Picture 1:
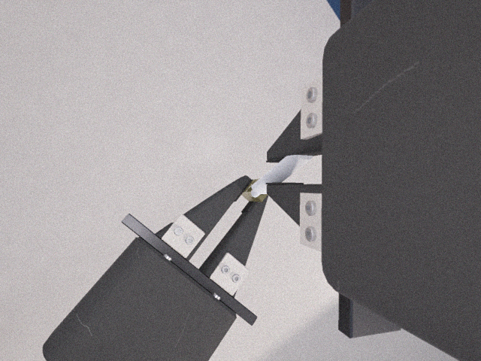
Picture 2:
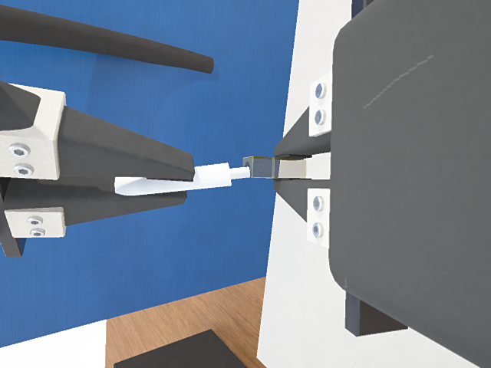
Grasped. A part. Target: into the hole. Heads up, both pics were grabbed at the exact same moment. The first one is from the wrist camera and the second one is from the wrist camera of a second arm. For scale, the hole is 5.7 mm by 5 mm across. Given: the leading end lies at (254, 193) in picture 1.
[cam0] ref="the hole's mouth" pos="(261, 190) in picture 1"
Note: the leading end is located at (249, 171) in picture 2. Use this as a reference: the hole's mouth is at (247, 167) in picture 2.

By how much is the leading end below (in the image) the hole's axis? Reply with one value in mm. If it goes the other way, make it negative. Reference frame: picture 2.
2.1
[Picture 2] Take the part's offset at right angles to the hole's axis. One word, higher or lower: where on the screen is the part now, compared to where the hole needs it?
lower
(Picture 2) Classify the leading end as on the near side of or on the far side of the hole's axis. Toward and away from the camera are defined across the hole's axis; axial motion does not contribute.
Near side
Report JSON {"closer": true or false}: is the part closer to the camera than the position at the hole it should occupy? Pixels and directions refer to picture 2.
{"closer": true}
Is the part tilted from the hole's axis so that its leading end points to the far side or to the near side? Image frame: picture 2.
Near side
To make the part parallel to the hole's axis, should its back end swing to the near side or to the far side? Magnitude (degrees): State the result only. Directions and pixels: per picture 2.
Near side, 16°
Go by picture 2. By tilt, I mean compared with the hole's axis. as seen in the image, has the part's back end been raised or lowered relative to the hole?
it's been lowered.
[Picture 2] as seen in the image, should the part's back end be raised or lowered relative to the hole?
it should be raised.
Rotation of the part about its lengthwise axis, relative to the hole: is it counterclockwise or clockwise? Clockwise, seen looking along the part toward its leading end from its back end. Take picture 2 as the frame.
Counterclockwise
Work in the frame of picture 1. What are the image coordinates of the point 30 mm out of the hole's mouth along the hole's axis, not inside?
(282, 189)
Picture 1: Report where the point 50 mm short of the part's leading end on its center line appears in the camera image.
(298, 158)
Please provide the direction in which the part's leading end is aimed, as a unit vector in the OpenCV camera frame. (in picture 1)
[-0.32, 0.34, 0.88]
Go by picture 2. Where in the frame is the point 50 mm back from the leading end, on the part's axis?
(127, 185)
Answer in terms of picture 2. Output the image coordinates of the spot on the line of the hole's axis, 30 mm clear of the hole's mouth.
(179, 163)
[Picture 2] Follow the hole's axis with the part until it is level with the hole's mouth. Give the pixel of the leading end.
(251, 172)
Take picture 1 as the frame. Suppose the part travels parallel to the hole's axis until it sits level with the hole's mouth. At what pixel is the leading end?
(253, 193)
